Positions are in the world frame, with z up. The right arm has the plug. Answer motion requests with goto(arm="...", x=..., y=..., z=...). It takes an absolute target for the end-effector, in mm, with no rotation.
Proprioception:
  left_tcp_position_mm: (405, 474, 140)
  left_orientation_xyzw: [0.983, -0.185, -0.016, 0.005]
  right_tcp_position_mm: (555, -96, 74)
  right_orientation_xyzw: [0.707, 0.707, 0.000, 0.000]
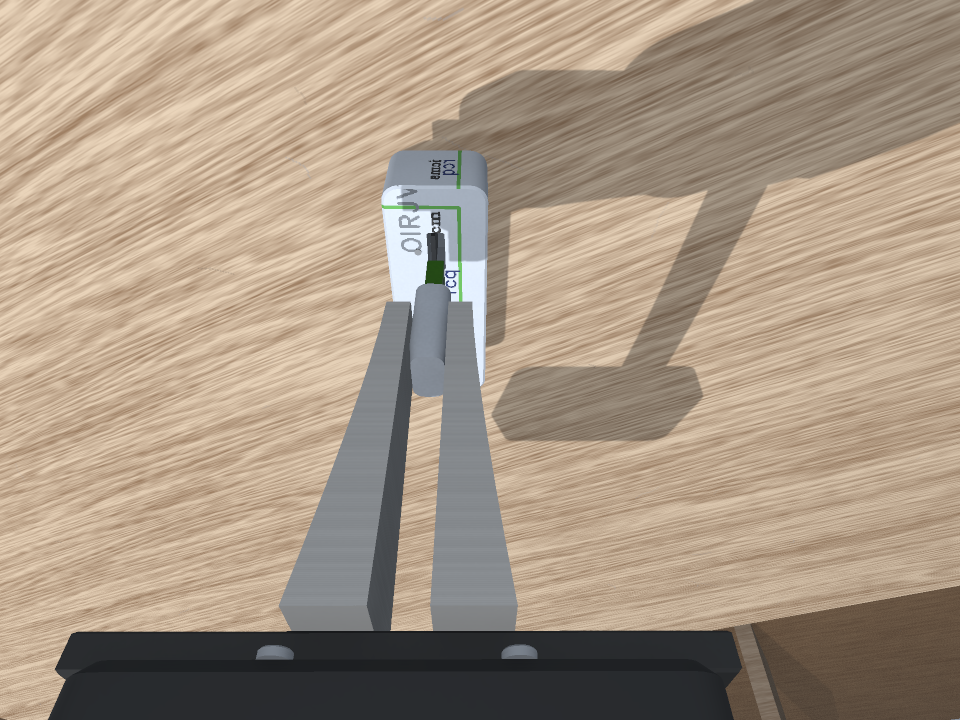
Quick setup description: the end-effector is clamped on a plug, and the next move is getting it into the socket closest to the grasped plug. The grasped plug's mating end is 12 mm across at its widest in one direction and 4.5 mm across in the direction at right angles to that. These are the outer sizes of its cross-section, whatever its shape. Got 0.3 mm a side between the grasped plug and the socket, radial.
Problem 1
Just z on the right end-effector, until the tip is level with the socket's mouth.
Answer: goto(arm="right", x=555, y=-96, z=60)
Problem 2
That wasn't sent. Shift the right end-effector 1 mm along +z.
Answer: goto(arm="right", x=555, y=-96, z=75)
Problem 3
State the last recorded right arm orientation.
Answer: [0.707, 0.707, 0.000, 0.000]
